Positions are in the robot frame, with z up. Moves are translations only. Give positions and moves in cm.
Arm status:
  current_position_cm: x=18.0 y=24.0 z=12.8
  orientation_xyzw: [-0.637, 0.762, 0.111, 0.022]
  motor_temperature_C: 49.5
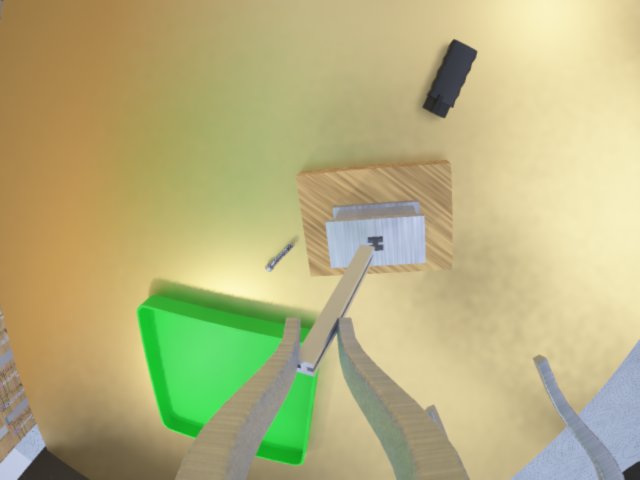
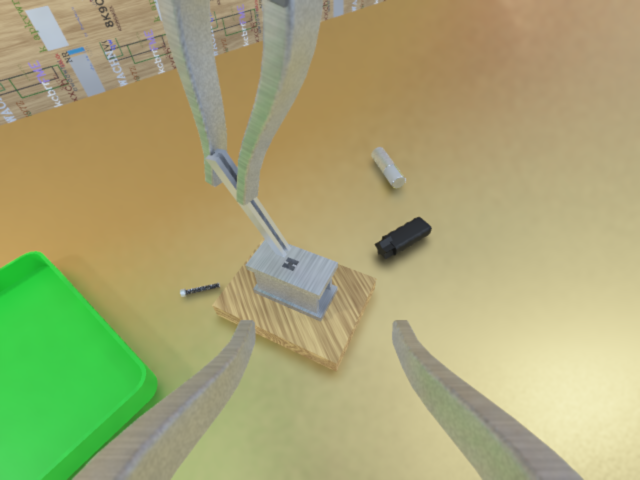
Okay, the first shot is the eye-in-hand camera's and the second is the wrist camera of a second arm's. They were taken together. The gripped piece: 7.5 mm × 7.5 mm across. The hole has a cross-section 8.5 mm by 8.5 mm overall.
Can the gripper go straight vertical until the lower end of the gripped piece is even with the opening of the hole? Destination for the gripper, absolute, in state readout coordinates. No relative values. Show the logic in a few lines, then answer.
Now at x=18.0 y=24.0 z=12.8
Move by x=0.0 y=0.0 z=-1.1
x: 18.0 + 0.0 = 18.0
y: 24.0 + 0.0 = 24.0
z: 12.8 - 1.1 = 11.7
So: x=18.0 y=24.0 z=11.7

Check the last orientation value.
[-0.637, 0.762, 0.111, 0.022]

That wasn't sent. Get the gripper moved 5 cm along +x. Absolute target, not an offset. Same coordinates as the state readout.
x=23.0 y=24.0 z=12.8
